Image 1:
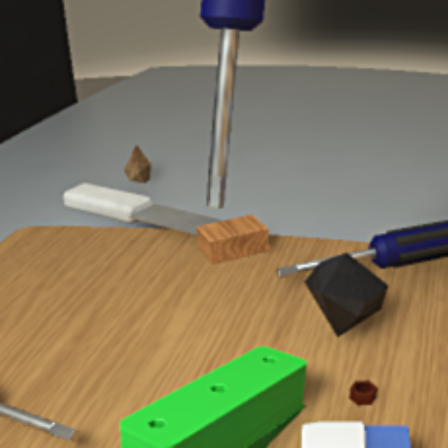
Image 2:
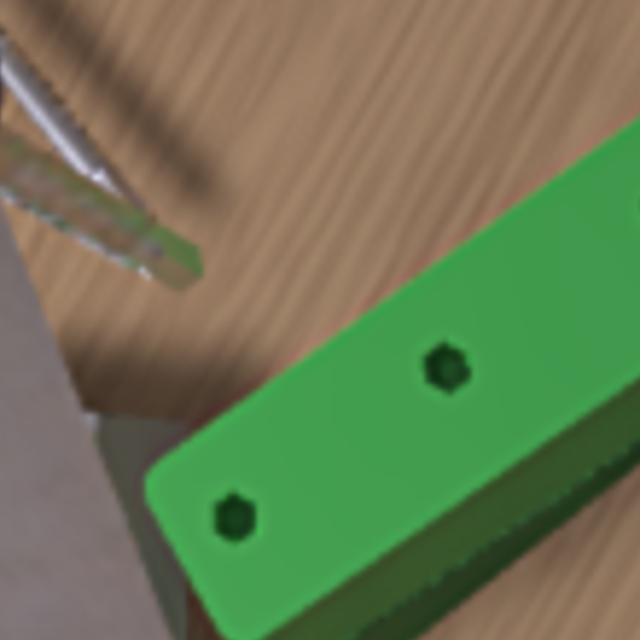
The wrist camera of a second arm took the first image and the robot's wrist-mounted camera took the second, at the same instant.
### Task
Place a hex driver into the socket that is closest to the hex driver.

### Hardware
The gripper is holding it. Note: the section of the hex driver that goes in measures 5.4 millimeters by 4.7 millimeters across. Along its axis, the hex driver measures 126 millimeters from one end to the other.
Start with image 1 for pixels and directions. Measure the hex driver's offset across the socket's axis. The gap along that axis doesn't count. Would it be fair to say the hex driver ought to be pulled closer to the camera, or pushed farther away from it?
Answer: pushed
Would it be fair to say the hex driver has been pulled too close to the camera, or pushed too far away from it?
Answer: pulled
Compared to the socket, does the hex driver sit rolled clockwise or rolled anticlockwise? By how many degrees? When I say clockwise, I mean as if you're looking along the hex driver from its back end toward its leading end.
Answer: Hard to tell from this view: somewhere between 21° clockwise and 8° anticlockwise. A closer look or another angle would help.
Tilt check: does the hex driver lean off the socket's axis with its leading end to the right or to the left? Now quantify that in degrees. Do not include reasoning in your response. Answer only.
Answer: Left, 1°
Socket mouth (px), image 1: (218, 388)
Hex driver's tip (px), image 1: (215, 207)
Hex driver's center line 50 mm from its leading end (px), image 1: (229, 40)
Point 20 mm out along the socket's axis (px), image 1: (220, 334)
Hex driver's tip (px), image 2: (180, 265)
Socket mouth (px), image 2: (446, 366)
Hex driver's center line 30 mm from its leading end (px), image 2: (44, 185)
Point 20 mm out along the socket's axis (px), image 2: (386, 329)
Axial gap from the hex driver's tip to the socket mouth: 63 mm
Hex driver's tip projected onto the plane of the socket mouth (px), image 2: (405, 392)
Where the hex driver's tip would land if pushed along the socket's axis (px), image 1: (207, 393)
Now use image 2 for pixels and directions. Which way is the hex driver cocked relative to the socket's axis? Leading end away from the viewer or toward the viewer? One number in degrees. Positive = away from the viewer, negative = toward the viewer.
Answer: 1
